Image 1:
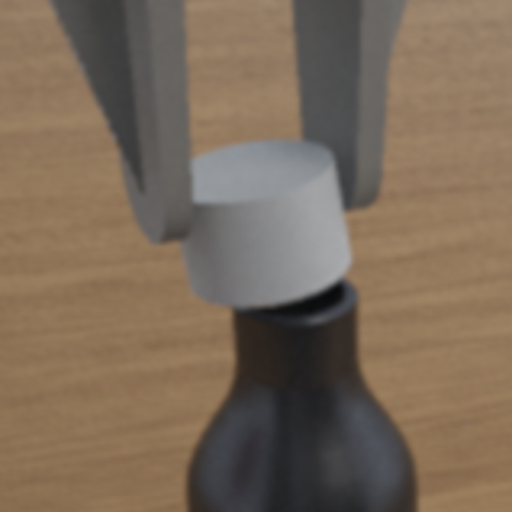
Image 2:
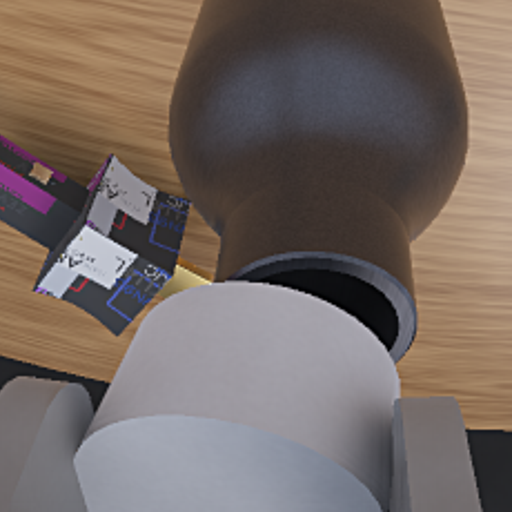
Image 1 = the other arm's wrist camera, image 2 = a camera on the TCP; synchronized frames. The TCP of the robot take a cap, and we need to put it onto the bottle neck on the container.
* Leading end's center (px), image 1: (270, 272)
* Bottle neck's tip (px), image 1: (294, 293)
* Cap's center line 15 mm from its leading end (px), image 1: (253, 187)
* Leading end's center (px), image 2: (263, 380)
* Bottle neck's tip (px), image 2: (312, 329)
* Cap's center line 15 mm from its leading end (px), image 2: (232, 491)
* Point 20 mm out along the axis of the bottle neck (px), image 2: (308, 484)
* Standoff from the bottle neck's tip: 6 mm
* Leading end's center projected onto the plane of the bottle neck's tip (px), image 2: (267, 340)
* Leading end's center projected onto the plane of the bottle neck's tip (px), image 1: (272, 303)
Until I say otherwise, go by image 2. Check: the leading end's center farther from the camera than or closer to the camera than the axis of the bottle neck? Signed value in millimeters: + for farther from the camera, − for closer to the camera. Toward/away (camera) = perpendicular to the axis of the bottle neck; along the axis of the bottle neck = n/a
2
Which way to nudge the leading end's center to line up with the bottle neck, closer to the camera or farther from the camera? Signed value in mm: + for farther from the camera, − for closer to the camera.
-2
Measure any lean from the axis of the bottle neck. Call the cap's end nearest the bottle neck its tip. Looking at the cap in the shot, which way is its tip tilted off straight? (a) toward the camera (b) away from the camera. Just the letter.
b
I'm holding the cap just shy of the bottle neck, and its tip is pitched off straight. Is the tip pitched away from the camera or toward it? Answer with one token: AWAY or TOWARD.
AWAY
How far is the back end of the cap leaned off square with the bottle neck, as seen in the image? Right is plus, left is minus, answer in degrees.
-7°
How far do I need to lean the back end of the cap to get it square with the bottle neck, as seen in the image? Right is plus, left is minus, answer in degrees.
7°
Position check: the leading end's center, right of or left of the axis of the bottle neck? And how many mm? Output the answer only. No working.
Left, 5 mm
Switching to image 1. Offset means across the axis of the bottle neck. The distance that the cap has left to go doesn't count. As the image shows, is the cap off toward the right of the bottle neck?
No
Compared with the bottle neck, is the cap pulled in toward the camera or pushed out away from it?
Pulled in
